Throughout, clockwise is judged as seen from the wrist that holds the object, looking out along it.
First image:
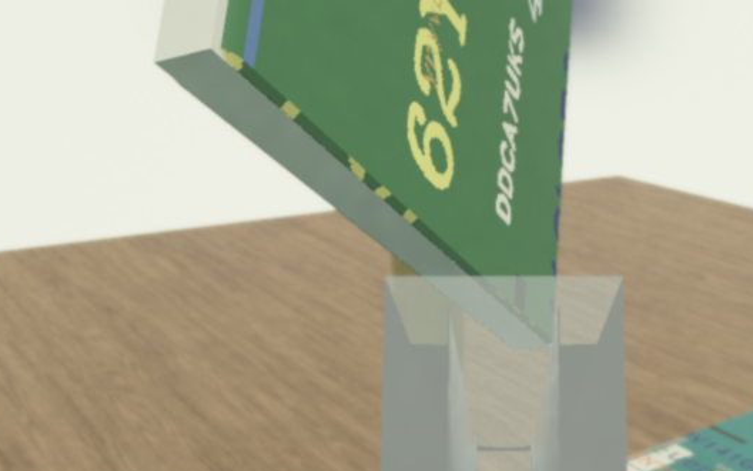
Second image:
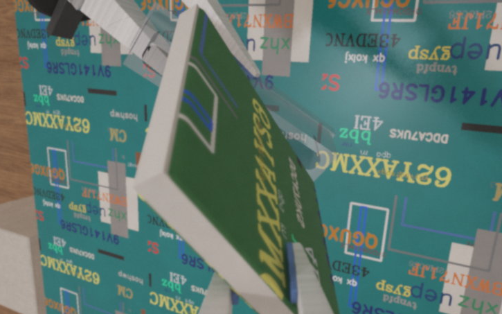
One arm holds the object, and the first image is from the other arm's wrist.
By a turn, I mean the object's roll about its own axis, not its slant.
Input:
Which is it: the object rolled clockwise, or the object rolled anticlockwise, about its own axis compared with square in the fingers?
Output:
Anticlockwise

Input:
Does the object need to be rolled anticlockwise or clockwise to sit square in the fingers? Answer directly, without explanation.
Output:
Clockwise
